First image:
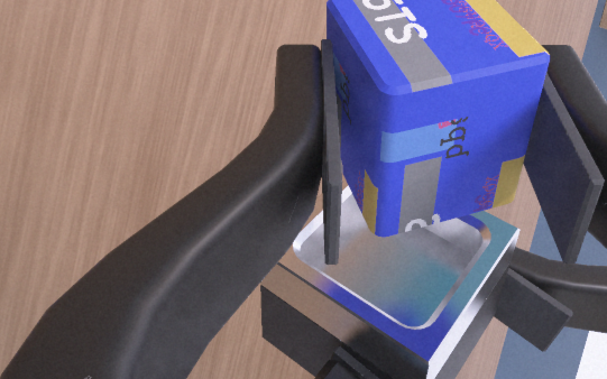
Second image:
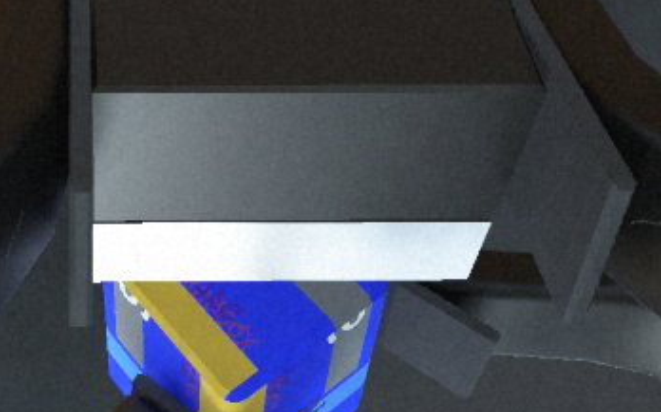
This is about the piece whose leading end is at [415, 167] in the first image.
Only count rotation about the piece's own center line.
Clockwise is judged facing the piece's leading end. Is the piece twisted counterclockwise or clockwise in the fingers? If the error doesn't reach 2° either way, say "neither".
Clockwise
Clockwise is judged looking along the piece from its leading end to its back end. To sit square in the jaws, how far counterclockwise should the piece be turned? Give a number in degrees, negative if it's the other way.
17
